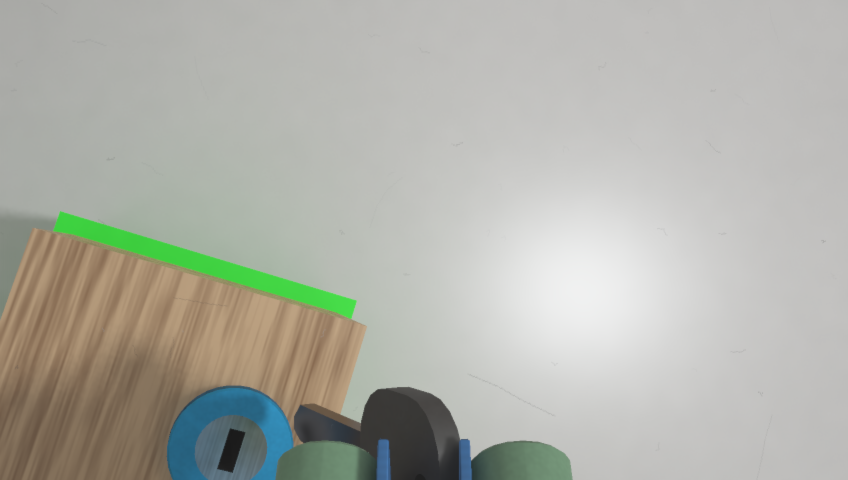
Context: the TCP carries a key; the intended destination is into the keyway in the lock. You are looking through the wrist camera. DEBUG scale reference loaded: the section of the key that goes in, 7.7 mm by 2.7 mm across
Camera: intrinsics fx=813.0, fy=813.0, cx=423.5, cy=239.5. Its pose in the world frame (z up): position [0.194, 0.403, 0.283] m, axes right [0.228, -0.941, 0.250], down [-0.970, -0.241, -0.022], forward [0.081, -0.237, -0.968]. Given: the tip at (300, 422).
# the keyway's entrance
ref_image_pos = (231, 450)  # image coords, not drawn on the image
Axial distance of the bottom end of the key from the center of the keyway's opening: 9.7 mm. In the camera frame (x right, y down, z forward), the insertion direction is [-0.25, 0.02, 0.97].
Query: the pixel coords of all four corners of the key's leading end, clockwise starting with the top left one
(294, 416), (307, 415), (307, 427), (293, 429)
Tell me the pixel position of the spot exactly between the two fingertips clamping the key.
(424, 472)
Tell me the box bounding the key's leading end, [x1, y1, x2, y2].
[293, 415, 307, 429]
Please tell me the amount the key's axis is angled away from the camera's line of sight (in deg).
24°
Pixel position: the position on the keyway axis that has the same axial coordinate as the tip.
(232, 462)
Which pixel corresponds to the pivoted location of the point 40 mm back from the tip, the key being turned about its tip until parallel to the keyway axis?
(330, 478)
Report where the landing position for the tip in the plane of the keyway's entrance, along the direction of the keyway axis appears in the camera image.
(295, 412)
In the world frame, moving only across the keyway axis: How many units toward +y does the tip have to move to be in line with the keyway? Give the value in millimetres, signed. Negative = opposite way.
10.4
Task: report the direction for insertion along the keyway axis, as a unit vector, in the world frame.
[0.00, 0.00, -1.00]
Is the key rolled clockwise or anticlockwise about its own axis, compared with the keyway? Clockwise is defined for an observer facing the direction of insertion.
Anticlockwise
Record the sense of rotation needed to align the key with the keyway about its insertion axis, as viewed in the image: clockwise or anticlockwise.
clockwise
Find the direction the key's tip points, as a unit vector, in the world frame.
[-0.06, 0.26, -0.96]
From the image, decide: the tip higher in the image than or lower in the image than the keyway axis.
Higher
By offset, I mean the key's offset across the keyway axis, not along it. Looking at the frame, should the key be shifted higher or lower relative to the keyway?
Lower
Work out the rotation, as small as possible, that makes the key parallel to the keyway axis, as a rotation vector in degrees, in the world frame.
[-15, -3, 0]
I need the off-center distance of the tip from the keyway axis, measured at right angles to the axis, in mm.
14.1 mm
